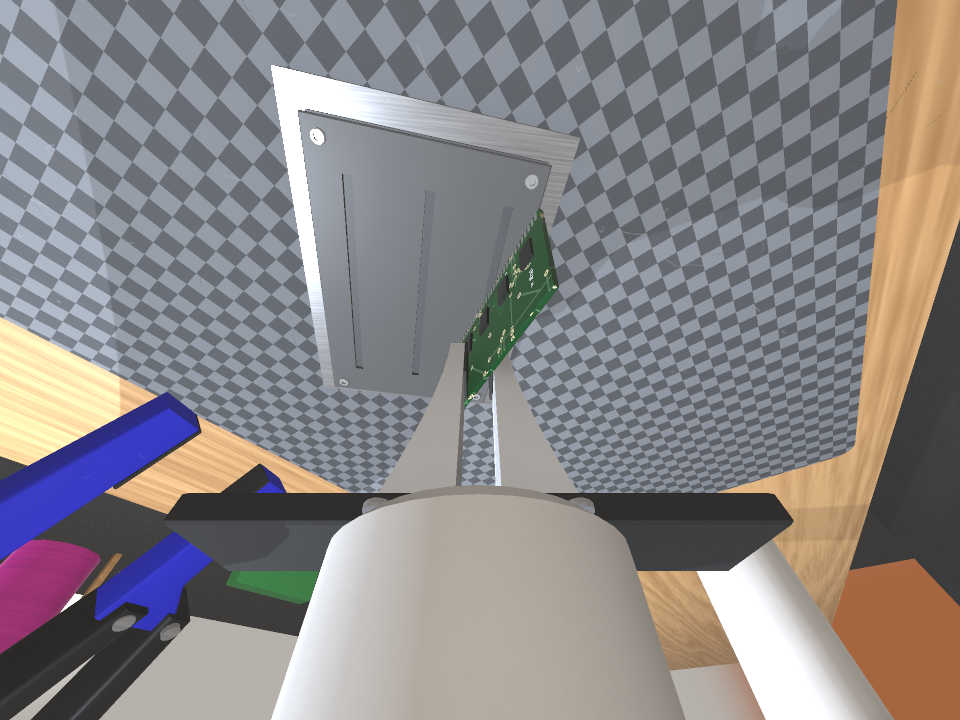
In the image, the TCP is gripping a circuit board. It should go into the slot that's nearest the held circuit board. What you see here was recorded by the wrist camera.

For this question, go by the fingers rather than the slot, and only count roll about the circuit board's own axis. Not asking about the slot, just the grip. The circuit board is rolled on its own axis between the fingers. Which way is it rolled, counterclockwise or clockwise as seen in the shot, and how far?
Clockwise, 25°
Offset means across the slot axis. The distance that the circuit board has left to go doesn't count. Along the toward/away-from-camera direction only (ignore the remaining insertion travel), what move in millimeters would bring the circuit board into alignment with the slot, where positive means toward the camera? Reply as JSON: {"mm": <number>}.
{"mm": -8.7}
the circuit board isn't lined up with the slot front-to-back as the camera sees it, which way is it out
forward, toward the camera
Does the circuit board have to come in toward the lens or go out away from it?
out
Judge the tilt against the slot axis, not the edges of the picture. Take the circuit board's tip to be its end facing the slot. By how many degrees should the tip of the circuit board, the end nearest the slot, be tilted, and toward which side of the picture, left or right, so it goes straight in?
4° to the left
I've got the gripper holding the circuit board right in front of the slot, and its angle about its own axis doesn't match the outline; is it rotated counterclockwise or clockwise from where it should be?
It's rotated 14° clockwise from where it should be.
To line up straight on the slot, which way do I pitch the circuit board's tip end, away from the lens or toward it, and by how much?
Away from the lens, 8°
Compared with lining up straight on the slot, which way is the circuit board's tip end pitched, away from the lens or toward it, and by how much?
Toward the lens, 8°
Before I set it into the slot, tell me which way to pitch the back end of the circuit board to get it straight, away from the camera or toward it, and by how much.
Toward the camera by 8°
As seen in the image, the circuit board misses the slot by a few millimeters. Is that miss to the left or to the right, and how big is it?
To the left, 1.2 mm
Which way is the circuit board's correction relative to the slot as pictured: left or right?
Right
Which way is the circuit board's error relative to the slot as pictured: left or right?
Left
